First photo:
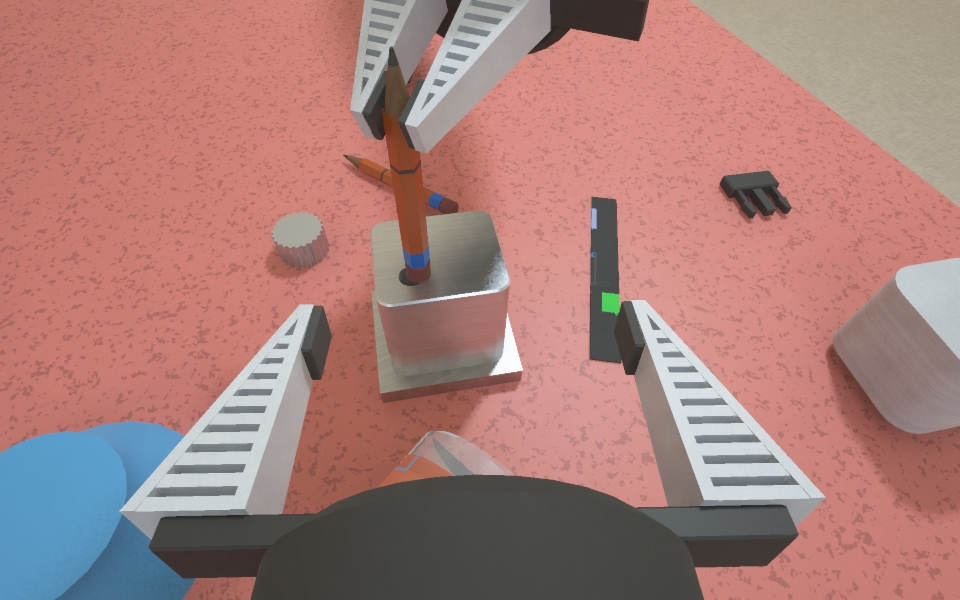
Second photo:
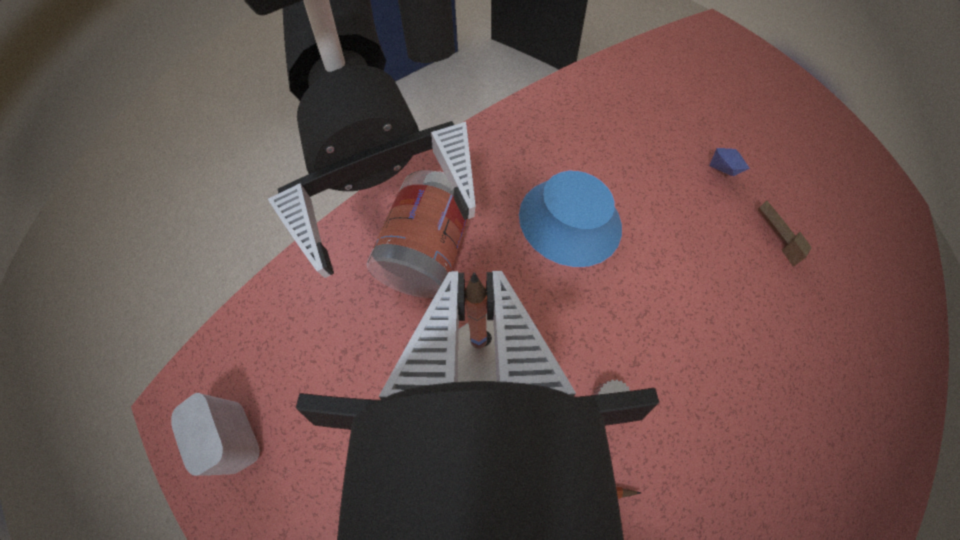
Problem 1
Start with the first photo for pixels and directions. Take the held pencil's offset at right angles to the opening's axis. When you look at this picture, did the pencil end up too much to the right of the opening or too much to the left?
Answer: right

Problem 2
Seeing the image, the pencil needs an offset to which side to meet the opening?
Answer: The left

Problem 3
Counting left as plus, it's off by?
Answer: -3.1 mm
